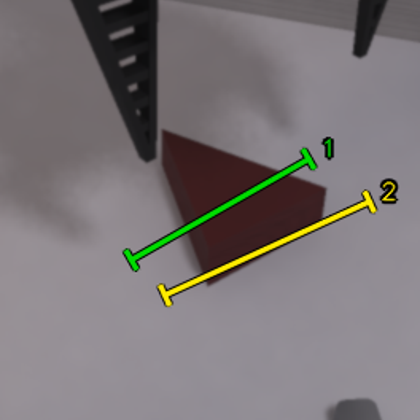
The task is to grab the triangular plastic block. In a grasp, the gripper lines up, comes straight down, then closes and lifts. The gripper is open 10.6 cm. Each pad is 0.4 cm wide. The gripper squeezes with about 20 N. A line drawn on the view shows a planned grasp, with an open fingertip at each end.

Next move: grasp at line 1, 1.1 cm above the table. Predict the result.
It's held firmly, and lifts cleanly.
